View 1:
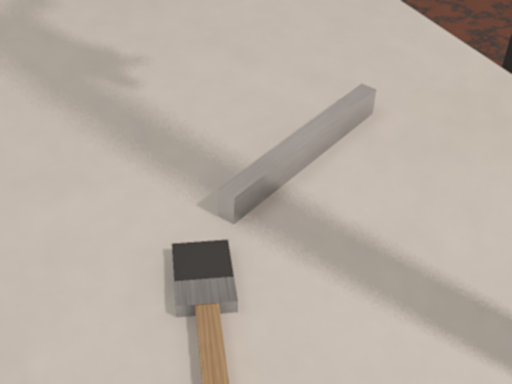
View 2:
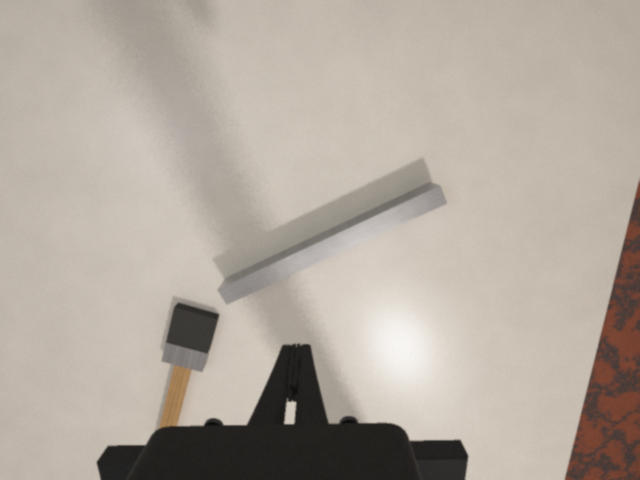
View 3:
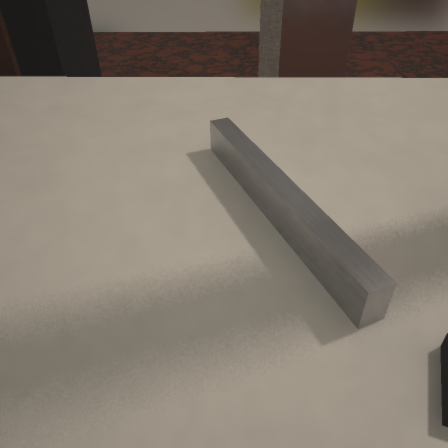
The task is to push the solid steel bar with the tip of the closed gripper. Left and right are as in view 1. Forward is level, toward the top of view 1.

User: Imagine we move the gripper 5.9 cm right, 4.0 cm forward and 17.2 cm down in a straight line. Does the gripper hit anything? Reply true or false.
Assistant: false
